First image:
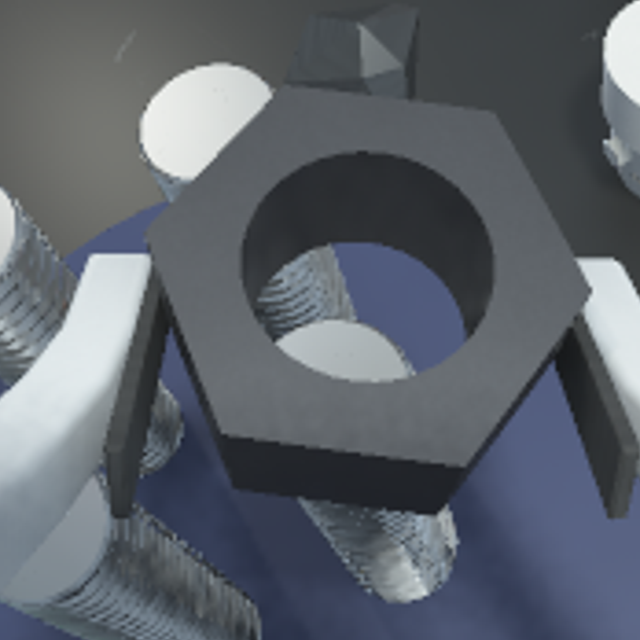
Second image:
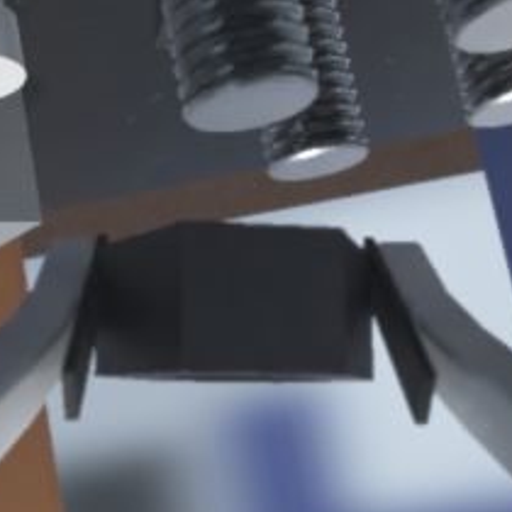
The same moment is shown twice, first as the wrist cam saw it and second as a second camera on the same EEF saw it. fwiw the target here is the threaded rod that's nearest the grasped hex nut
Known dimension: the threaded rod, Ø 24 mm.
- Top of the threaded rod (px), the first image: (328, 393)
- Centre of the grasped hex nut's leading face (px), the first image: (357, 340)
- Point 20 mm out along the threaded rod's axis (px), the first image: (300, 334)
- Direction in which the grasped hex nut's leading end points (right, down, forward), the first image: [0.00, 0.41, 0.91]
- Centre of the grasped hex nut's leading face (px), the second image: (237, 250)
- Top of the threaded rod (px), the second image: (252, 108)
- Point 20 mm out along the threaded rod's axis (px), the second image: (275, 222)
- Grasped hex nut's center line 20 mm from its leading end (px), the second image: (237, 376)
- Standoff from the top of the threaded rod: 24.0 mm
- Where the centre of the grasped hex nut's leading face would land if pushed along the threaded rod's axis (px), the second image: (209, 109)
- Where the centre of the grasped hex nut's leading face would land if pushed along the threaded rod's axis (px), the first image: (383, 411)
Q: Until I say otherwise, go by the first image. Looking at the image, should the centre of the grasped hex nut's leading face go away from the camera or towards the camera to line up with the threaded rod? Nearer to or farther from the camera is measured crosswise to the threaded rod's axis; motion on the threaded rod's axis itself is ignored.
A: Away
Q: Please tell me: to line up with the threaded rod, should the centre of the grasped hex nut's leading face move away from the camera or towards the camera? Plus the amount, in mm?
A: Away, 5.4 mm
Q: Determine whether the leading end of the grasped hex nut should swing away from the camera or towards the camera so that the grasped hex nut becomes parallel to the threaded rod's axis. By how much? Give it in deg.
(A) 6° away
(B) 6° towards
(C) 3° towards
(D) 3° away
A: B
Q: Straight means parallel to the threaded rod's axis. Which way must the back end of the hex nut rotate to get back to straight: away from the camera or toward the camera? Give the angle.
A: Away from the camera, 6°
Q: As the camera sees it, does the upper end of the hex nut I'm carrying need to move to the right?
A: No
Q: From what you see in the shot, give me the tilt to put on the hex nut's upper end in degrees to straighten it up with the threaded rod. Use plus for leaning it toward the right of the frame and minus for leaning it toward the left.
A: -10°
